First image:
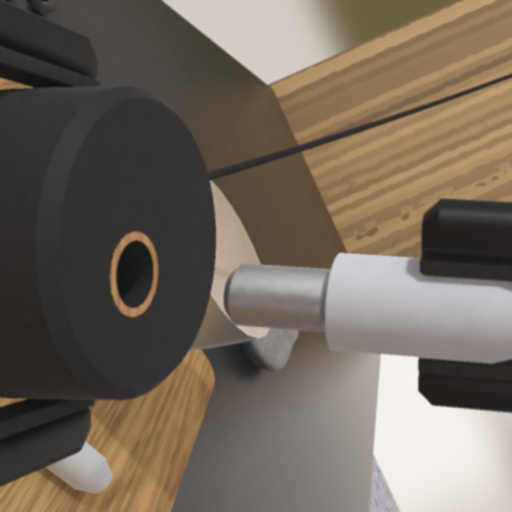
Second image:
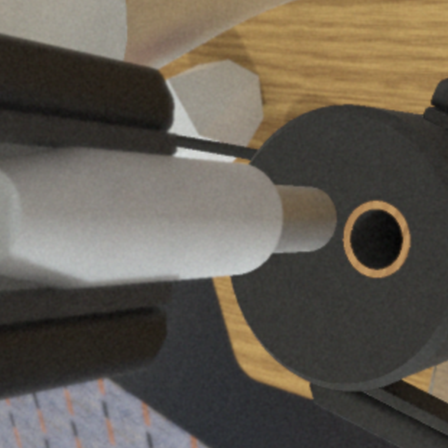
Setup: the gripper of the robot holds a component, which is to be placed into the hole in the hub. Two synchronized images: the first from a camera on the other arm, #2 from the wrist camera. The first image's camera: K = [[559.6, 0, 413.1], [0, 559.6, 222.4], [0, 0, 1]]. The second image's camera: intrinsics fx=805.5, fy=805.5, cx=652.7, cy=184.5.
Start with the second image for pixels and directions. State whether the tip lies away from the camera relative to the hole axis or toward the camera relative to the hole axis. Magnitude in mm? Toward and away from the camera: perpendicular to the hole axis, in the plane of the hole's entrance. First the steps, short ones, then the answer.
The second image: tip at (314, 219), hole at (376, 239)
The first image: tip at (232, 293), hole at (135, 274)
Let g be the gap along the axis, d the offset away from the second image's camera, and s the offset downward in the second image
s ≈ -3.4 mm
In the second image it looks 7.2 mm out along the axis: 0.58 g + 0.82 d + 0.02 s = 7.2
In the first image it looks 11.5 mm out along the axis: 0.87 g + 0.41 d - 0.28 s = 11.5
Solving: g = 11.9 mm, d = 0.4 mm
So: 0.4 mm away
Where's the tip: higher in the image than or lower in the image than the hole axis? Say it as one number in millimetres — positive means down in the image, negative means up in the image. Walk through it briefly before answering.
Tip at (314, 219), hole at (376, 239)
Gap along the axis ≈ 12.0 mm
Pushed straight in, it lands at (371, 215)
Its miss has a component of 23.8 px up in the image
Scale that way ≈ 7.02 px/mm
Offset = 23.8 / 7.02 = 3.4 mm
So: -3.4
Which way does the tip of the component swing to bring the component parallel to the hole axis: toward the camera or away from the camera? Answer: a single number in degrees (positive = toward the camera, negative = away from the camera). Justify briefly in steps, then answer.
Tip at (314, 219)
30 mm back along its center line: (106, 217)
If it were straight, that would be at (93, 232)
The difference has a component of 13.1 px toward the camera
At about 8.34 px/mm, that's 13.1 / 8.34 = 1.6 mm
Its tail end leans asin(1.6 / 30) = 3° that way, so its tip points away from the camera
So: 3
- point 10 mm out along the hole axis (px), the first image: (211, 274)
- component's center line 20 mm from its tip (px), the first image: (383, 304)
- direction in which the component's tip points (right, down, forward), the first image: [-0.99, -0.06, 0.09]
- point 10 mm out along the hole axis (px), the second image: (329, 244)
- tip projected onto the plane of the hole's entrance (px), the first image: (144, 293)
